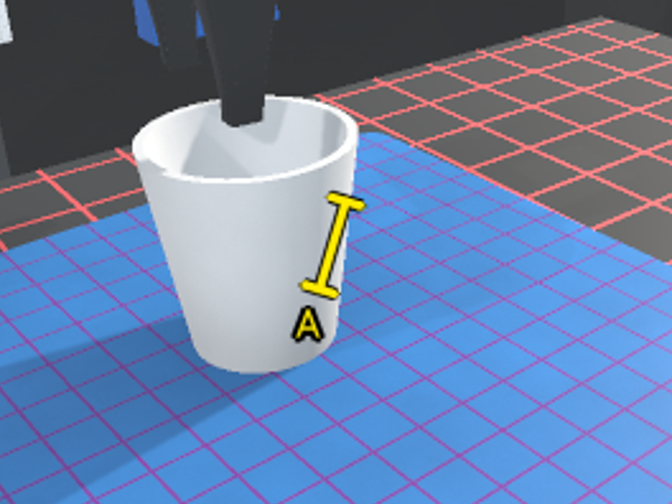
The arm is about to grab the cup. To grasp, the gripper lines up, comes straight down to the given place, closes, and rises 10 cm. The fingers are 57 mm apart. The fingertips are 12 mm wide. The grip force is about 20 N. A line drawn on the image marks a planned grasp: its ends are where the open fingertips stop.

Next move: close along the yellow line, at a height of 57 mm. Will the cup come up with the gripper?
No.
